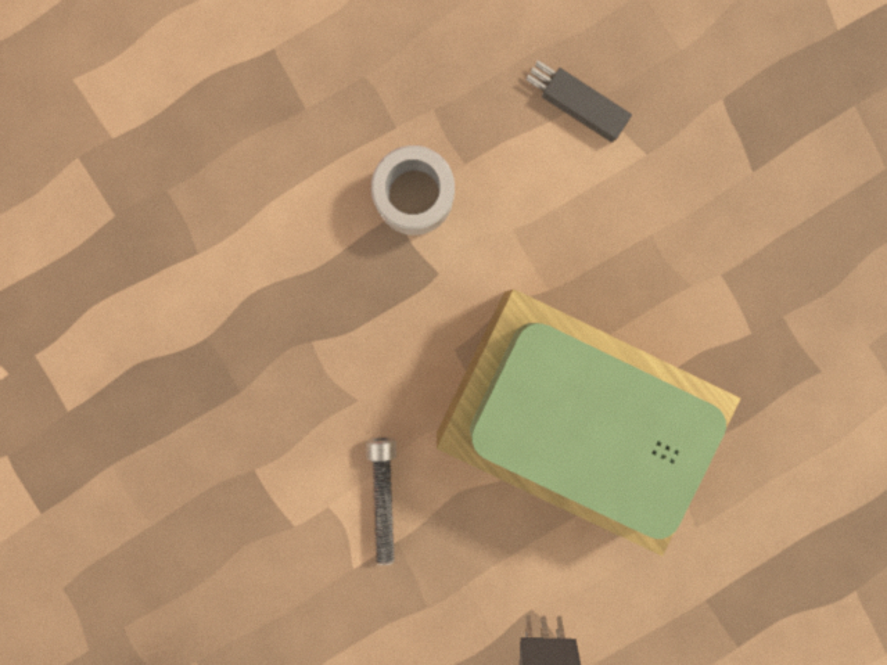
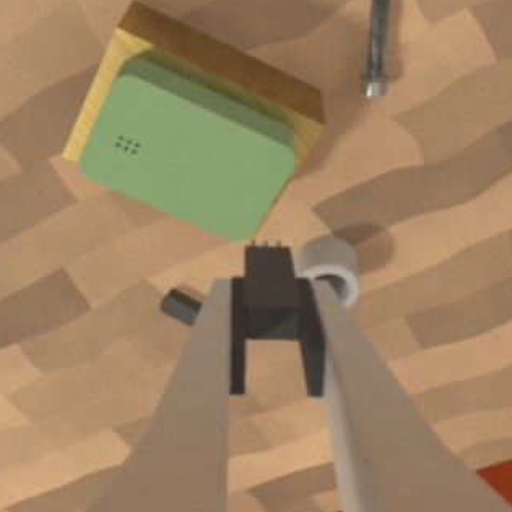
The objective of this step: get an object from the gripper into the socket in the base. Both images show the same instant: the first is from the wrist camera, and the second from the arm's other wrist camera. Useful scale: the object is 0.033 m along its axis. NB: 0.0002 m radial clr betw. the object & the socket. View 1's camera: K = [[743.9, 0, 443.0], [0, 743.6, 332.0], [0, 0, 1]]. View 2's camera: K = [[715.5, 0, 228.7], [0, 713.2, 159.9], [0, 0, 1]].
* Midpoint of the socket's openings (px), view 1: (665, 452)
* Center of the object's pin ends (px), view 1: (543, 623)
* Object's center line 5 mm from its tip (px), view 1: (546, 645)
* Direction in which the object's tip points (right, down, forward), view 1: [0.03, -0.31, 0.95]
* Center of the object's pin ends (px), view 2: (265, 248)
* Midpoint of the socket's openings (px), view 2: (127, 145)
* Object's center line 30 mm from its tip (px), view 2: (272, 315)
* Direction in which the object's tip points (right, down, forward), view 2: [0.01, -0.24, 0.97]
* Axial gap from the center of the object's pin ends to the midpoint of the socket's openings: 68.1 mm
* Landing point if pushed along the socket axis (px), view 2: (269, 103)
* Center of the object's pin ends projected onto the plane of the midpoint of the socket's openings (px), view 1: (505, 511)

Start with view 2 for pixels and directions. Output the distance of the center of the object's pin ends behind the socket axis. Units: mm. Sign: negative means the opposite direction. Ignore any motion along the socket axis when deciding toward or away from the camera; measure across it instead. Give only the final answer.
-23.2

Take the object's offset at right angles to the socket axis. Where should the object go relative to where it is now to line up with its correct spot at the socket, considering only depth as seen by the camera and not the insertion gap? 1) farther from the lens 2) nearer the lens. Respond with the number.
1

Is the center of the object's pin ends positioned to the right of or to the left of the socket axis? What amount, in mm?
Right, 37.0 mm

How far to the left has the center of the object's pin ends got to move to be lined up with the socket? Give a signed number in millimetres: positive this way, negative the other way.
37.0

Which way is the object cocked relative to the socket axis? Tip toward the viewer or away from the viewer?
Away

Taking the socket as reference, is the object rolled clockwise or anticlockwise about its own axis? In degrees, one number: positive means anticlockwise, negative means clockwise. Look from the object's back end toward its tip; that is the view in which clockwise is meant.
25
